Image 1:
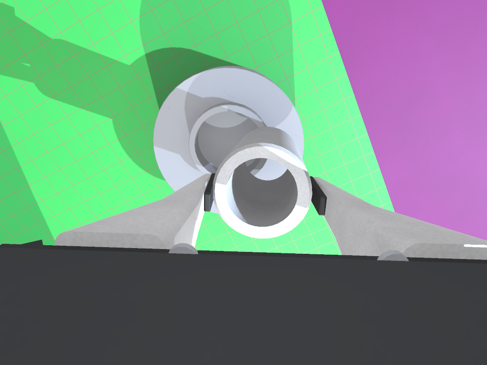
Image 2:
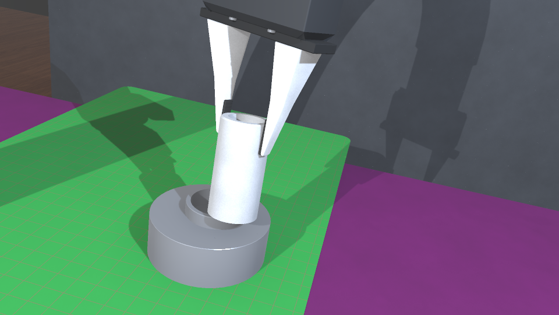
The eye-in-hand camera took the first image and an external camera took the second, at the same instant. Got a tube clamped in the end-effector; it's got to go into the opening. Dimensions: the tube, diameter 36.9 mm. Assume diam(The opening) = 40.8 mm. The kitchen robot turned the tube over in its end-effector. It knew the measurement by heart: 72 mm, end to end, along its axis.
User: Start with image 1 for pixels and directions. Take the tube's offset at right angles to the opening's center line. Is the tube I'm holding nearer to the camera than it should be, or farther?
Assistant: It's farther than it should be.
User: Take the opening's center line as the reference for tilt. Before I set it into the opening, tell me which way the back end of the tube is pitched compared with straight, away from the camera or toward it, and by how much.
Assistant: Toward the camera by 7°
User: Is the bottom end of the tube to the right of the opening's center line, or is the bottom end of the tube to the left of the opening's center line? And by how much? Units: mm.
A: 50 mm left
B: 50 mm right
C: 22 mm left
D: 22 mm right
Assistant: D
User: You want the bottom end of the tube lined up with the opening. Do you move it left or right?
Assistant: Left
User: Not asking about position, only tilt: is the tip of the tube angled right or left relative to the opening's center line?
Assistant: Right
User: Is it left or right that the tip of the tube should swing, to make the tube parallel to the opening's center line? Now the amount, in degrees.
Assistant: Left, 5°
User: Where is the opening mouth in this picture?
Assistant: (229, 146)
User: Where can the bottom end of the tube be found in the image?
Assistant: (267, 158)
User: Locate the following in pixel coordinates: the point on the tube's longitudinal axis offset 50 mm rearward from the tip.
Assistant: (263, 179)
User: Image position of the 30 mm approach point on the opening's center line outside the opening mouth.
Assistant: (225, 162)
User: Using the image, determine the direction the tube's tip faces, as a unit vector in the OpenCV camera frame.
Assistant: [0.10, -0.26, 0.96]
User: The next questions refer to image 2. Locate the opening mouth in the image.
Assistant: (217, 201)
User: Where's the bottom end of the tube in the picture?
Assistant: (232, 213)
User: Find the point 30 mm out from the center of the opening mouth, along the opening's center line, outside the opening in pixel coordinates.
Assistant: (221, 167)
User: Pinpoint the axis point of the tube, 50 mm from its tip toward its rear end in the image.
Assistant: (242, 148)
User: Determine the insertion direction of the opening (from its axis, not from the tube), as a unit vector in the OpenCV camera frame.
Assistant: [-0.16, 0.90, 0.41]
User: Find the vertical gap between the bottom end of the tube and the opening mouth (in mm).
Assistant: 3 mm
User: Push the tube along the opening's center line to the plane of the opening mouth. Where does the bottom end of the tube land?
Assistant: (231, 216)
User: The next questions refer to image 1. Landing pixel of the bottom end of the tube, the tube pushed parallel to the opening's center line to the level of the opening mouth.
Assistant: (267, 157)
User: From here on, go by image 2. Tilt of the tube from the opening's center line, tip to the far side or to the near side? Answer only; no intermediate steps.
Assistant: Near side
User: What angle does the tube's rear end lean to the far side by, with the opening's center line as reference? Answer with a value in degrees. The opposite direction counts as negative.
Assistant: +9
